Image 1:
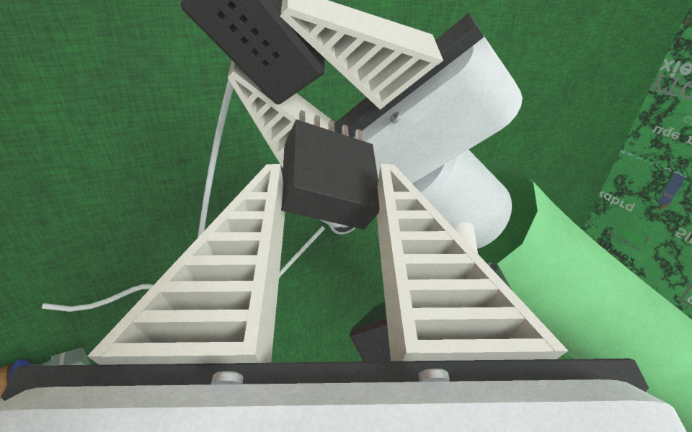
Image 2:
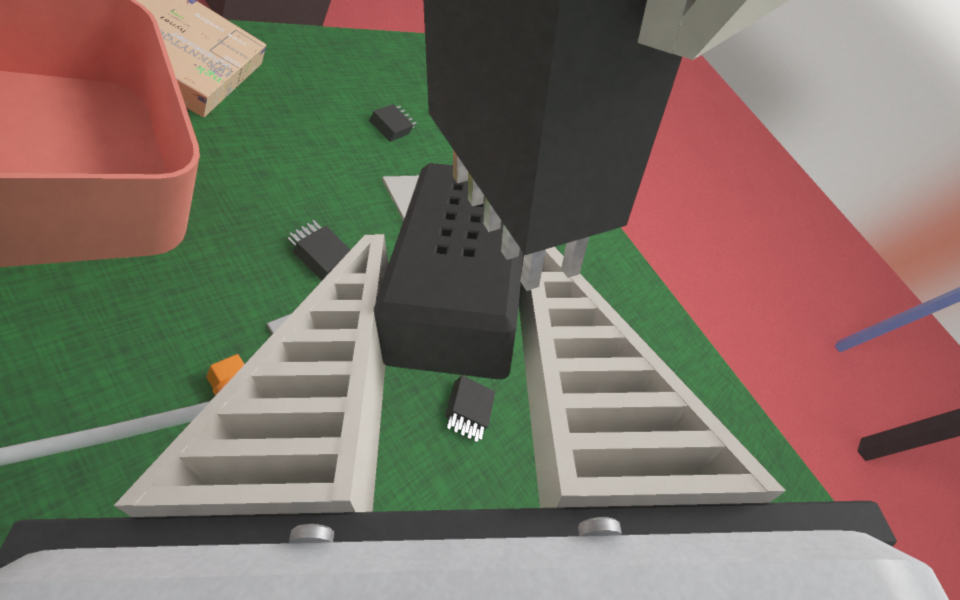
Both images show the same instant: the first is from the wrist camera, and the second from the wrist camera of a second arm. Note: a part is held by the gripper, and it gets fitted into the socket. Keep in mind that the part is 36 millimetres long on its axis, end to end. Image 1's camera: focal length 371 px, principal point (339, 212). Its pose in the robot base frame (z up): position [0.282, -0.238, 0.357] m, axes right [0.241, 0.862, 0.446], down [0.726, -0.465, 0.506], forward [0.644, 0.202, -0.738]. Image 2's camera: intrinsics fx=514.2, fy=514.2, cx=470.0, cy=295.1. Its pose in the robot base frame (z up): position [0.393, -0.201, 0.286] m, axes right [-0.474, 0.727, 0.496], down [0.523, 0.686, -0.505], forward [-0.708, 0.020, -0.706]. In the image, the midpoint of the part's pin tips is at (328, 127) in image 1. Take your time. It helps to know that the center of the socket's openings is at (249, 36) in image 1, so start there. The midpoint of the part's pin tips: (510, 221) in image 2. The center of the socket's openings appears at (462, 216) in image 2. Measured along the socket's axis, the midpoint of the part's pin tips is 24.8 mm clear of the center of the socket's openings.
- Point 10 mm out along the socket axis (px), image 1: (245, 51)
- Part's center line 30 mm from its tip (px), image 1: (331, 195)
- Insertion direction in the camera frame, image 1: [-0.02, -0.77, 0.64]
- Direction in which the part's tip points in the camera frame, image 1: [-0.05, -0.79, 0.61]
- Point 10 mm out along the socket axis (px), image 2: (463, 174)
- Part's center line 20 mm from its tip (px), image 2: (527, 58)
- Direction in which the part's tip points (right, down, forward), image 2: [-0.02, 0.65, 0.76]
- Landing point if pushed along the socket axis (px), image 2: (498, 344)
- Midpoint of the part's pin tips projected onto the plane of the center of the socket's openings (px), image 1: (327, 87)

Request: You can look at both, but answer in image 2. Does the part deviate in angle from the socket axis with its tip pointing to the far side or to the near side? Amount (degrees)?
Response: Far side, 3 deg

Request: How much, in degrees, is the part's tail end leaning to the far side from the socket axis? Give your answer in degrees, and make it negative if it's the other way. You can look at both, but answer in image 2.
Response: -3

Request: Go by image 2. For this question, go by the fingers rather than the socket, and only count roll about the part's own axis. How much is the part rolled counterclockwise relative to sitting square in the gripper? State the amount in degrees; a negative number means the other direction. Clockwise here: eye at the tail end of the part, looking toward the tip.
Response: -24

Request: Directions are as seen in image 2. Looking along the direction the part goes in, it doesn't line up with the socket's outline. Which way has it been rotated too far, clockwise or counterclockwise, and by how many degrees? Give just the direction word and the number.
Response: counterclockwise 30

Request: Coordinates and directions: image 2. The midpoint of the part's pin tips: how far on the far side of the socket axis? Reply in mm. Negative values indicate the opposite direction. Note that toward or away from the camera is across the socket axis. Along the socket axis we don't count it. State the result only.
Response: -31.8

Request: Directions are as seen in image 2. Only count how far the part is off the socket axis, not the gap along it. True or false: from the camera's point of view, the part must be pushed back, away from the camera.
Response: True

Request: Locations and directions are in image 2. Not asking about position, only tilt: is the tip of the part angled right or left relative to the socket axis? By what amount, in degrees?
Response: 0 deg

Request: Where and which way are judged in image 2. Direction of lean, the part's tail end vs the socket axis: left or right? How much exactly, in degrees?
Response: 0 deg

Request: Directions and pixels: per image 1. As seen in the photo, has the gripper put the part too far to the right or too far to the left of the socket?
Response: It has put it too far to the right.
